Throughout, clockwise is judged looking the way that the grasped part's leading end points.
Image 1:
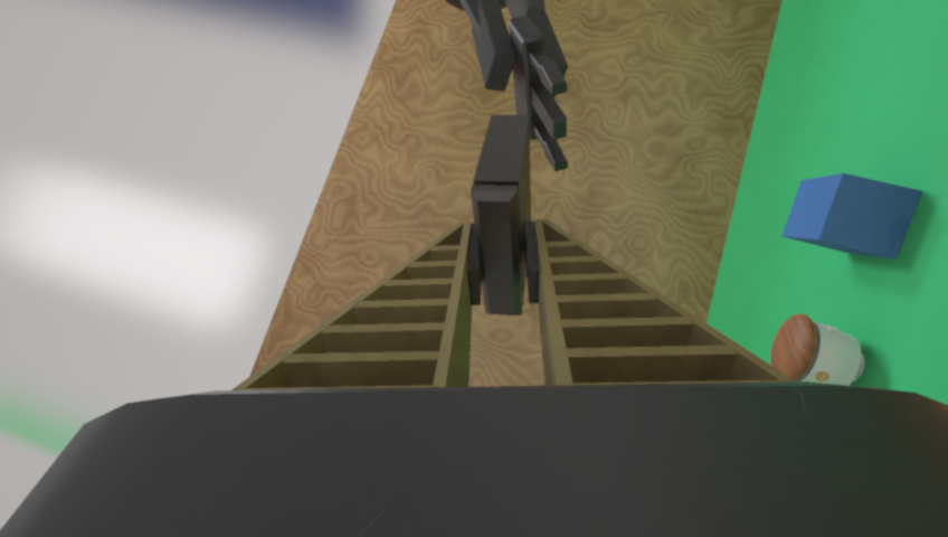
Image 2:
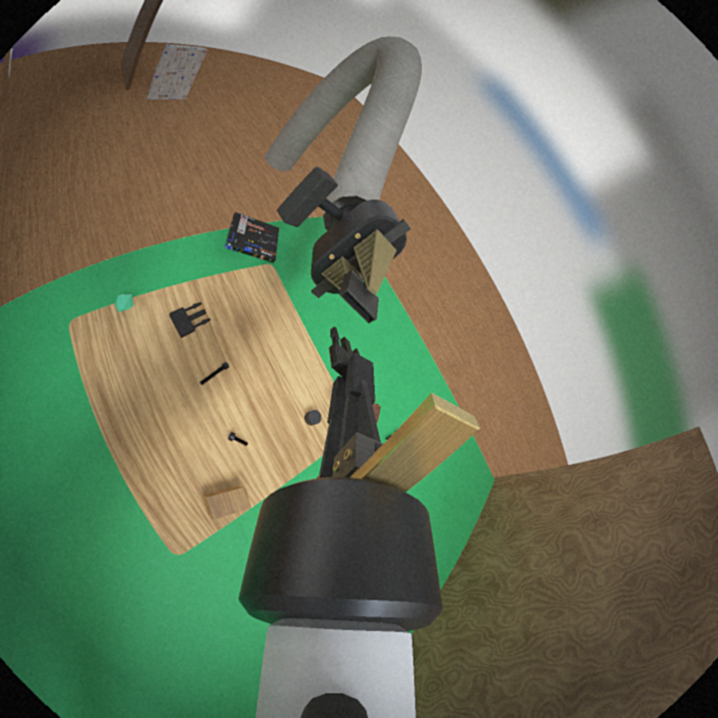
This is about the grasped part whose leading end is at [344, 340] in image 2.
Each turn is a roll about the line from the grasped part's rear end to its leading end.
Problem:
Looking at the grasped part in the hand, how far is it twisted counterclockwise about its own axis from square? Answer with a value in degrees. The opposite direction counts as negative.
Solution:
-20.9
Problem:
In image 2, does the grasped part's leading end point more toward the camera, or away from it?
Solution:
Away
